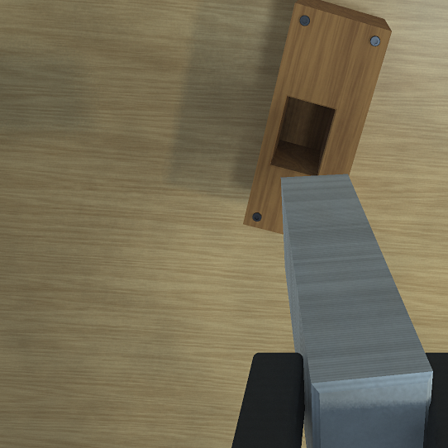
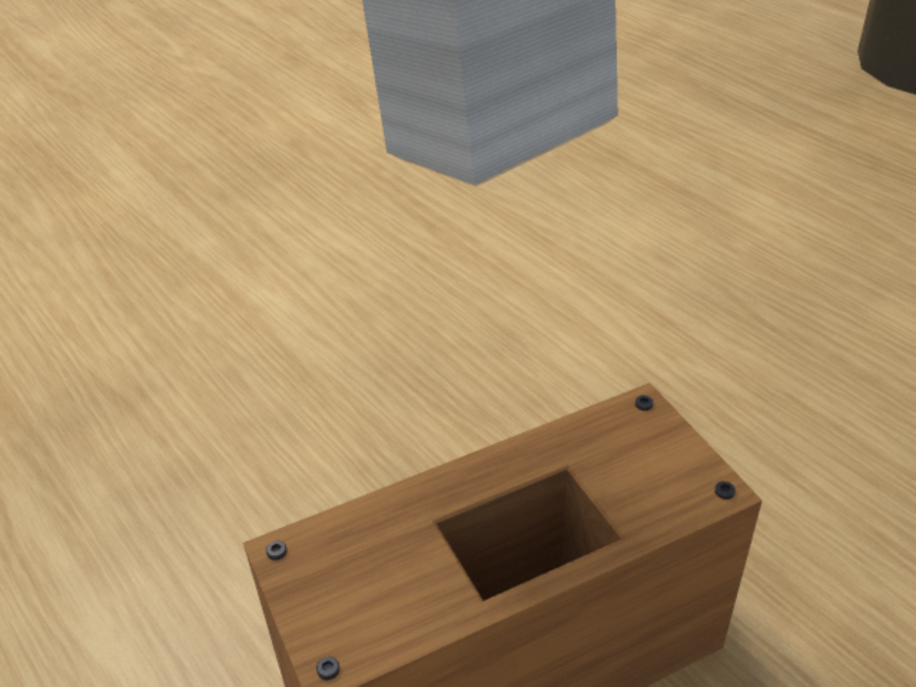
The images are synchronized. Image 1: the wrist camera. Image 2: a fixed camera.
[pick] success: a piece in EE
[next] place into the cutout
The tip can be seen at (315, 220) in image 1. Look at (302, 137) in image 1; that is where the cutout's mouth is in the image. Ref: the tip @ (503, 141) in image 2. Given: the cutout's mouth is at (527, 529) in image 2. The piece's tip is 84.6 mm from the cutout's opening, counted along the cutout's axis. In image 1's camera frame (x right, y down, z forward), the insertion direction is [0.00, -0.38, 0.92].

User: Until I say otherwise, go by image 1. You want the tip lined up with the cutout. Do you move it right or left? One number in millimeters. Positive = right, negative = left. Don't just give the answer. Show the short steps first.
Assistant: Tip at (315, 220), cutout at (302, 137)
Gap along the axis ≈ 84.6 mm
Pushed straight in, it lands at (324, 144)
Its miss has a component of 23.5 px right
Scale that way ≈ 2.3 px/mm
Offset = 23.5 / 2.3 = 10.2 mm
=> -10.2
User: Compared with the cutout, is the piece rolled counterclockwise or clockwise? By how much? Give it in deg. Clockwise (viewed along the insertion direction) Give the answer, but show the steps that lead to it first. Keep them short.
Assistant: Across its tip, its midline runs from (286, 222) to (343, 218)
Matched to the cutout, that would run from (287, 215) to (342, 225)
So it's rolled about 16° counterclockwise
=> Counterclockwise, 16 degrees
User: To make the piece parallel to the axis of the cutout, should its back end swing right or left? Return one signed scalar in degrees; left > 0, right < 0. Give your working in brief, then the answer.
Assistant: Tip at (315, 220)
50 mm back along its center line: (336, 308)
If it were straight, that would be at (304, 303)
The difference has a component of 32.5 px right
At about 4.23 px/mm, that's 32.5 / 4.23 = 7.7 mm
Its back end leans asin(7.7 / 50) = 9° that way, so its tip points left
=> 9
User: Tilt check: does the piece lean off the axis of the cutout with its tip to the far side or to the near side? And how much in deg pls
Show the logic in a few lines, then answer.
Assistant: Tip at (315, 220)
50 mm back along its center line: (336, 308)
If it were straight, that would be at (304, 303)
The difference has a component of 0.1 px to the far side
At about 3.69 px/mm, that's 0.1 / 3.69 = 0.0 mm
Its back end leans asin(0.0 / 50) = 0° that way
=> 0 degrees
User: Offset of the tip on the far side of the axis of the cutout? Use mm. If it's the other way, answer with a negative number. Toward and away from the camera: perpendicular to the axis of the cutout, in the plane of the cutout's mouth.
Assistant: 1.0
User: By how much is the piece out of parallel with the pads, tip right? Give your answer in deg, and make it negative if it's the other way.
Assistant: -9
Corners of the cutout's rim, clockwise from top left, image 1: (286, 96), (335, 109), (316, 177), (270, 165)
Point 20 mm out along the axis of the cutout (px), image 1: (298, 151)
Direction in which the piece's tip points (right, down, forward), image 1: [-0.15, -0.41, 0.90]
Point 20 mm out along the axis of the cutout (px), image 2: (529, 464)
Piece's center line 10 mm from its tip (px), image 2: (498, 78)
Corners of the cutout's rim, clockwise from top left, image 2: (435, 521), (567, 467), (621, 537), (483, 599)
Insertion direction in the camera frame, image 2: [0.03, 0.75, 0.66]
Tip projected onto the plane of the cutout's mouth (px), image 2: (505, 494)
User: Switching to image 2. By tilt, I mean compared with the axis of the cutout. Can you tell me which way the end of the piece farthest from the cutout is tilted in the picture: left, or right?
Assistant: Left
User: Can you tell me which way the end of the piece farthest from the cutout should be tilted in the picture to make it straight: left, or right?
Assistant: Right
